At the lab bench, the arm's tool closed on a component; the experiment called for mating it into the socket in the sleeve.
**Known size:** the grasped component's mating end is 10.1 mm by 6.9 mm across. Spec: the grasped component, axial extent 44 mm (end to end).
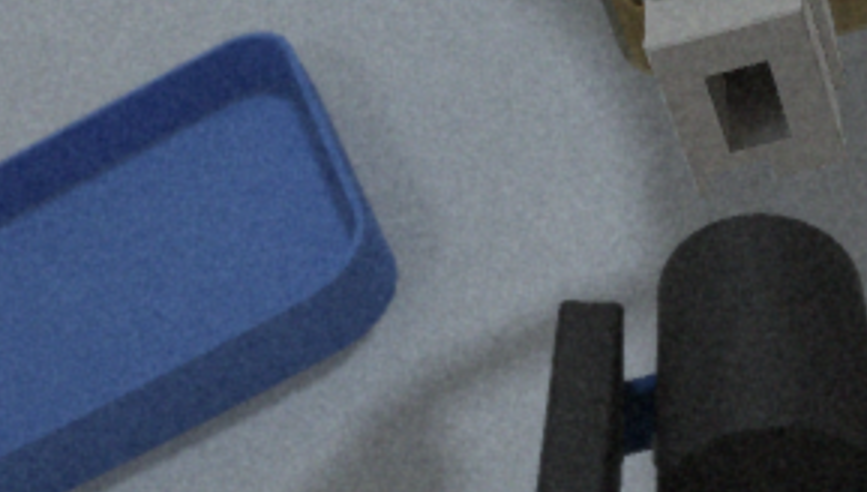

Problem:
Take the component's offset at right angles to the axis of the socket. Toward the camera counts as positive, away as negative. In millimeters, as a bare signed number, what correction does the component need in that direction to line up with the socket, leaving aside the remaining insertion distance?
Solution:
1.8
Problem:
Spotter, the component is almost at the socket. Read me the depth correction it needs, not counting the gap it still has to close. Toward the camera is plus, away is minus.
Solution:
+1.8 mm
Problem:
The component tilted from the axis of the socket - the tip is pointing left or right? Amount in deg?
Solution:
0.0°
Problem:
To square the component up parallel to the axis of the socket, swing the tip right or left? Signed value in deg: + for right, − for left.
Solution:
0.0
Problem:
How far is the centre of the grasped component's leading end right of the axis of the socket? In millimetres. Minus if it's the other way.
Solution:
-0.5
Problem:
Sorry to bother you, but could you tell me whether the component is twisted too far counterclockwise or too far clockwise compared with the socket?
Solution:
Counterclockwise
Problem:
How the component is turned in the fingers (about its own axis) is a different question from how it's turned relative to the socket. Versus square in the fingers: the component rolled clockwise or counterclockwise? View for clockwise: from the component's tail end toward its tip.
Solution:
counterclockwise
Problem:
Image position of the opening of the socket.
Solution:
(748,107)
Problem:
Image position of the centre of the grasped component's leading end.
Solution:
(752,202)
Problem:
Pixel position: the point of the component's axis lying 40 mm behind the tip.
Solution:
(775,478)
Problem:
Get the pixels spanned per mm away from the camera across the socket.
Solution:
7.4
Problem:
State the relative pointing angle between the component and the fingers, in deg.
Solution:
2.0°
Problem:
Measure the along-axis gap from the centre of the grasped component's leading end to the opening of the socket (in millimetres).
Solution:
16.0 mm
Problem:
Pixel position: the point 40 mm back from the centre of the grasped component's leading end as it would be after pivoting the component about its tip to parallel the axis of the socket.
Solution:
(775,478)
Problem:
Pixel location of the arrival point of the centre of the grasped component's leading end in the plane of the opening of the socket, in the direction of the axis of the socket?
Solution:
(745,121)
